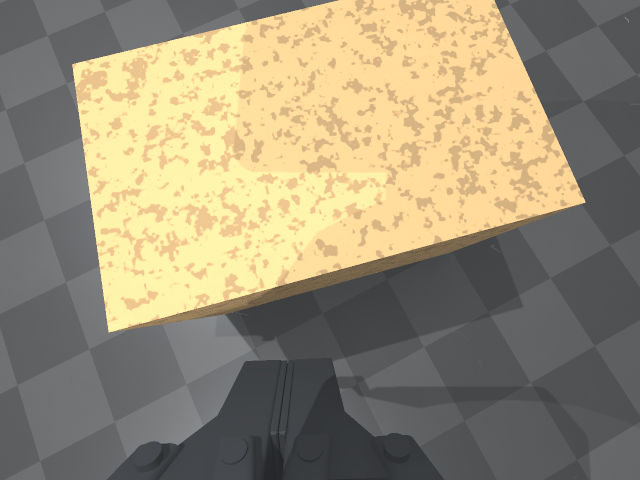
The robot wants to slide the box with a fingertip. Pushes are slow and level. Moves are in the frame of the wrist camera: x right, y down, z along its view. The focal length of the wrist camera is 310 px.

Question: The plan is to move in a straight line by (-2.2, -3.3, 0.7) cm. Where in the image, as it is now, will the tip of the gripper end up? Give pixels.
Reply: (214, 259)

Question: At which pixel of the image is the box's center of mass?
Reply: (317, 187)

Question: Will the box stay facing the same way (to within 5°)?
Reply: No

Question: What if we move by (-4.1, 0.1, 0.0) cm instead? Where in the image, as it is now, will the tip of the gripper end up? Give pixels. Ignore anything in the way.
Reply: (138, 388)

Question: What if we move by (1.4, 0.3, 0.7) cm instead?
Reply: (341, 384)

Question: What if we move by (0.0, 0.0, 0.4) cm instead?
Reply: (289, 378)
